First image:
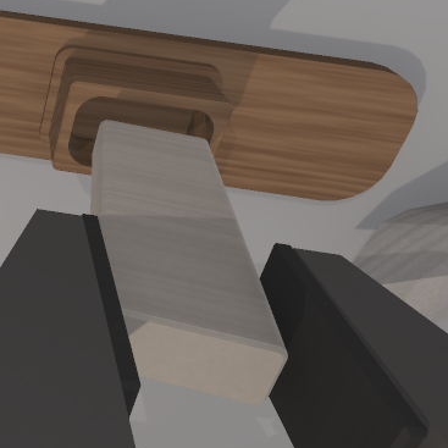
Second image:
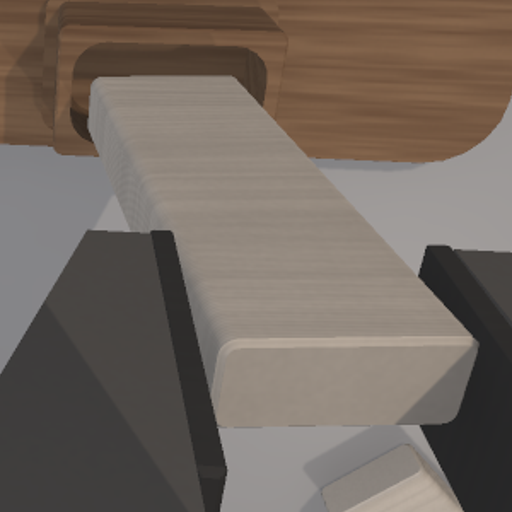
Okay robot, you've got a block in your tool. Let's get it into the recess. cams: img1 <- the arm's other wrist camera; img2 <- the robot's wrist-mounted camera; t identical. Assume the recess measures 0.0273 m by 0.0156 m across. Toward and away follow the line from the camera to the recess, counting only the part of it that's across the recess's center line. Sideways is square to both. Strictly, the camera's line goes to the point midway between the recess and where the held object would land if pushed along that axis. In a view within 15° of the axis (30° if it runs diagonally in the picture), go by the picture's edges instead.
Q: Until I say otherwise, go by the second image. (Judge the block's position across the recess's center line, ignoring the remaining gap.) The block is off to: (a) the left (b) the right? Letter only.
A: a

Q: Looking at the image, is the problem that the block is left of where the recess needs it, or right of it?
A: It's left of it.

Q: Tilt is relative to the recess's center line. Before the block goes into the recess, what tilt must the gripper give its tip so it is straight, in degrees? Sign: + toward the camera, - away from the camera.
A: -5°

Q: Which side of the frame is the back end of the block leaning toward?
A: Right
